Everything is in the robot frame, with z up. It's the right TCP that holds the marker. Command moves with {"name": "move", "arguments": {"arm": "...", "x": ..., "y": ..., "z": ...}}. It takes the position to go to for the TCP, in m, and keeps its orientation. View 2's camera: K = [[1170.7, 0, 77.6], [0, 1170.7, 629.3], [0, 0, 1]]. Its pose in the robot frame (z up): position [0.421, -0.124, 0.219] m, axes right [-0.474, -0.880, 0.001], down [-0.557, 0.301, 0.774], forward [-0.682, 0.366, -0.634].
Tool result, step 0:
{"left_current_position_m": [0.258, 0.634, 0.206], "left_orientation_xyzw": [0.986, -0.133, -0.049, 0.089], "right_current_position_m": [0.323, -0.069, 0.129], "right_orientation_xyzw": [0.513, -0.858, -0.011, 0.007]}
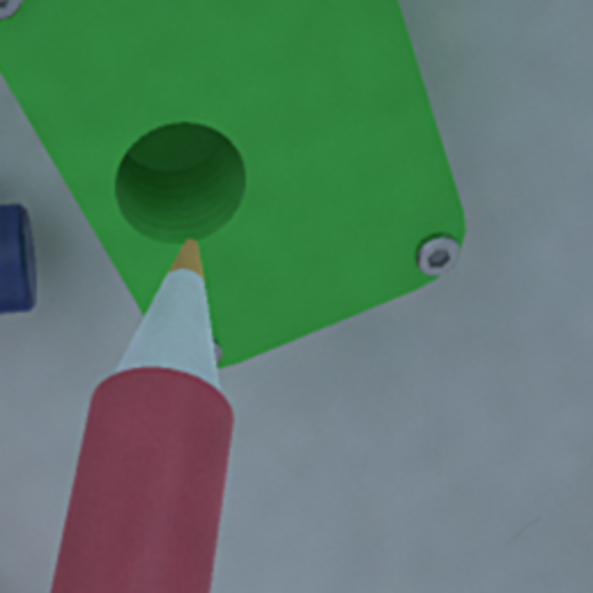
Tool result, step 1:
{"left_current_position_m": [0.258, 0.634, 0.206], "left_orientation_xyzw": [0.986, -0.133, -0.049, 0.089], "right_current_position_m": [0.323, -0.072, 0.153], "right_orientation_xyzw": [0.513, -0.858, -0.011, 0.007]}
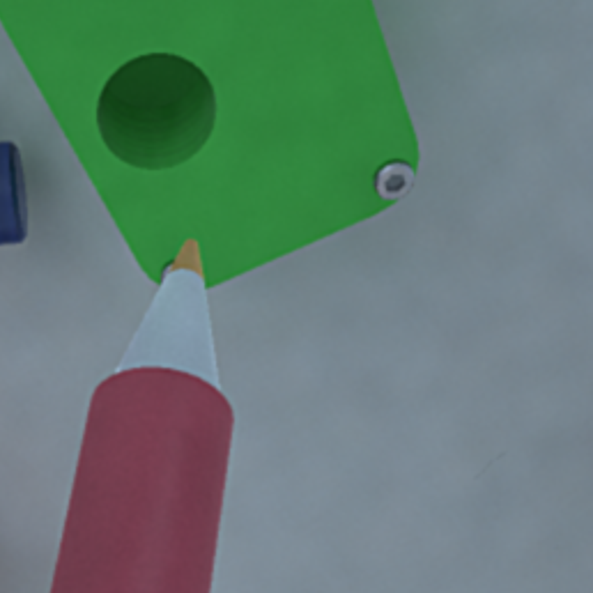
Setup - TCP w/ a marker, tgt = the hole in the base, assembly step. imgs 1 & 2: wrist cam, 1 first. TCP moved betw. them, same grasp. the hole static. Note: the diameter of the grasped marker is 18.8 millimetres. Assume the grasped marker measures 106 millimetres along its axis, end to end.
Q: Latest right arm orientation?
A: [0.513, -0.858, -0.011, 0.007]
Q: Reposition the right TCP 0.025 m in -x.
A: {"name": "move", "arguments": {"arm": "right", "x": 0.298, "y": -0.072, "z": 0.153}}
